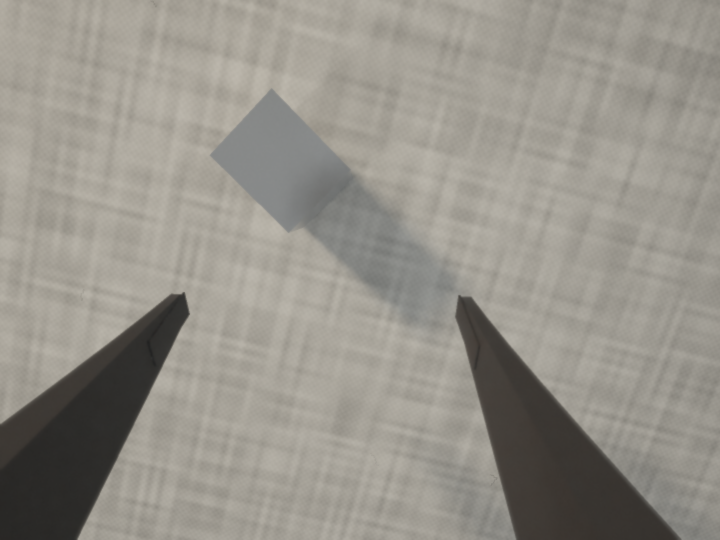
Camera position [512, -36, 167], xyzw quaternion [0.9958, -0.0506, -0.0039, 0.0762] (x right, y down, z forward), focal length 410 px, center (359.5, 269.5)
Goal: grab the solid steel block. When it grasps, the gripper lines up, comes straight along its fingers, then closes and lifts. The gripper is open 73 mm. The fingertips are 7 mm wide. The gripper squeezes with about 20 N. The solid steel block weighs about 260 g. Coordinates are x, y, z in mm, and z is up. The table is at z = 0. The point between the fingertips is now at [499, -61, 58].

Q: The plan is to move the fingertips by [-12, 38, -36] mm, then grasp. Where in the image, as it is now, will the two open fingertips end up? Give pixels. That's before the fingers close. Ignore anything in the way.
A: [179, 175] and [391, 177]

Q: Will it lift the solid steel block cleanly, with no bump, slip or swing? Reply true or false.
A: true

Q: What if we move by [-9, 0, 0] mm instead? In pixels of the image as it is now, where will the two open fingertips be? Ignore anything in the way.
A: [154, 306] and [423, 309]

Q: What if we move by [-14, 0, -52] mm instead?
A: [207, 276] and [391, 278]

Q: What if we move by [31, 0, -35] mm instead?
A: [315, 271] and [521, 273]
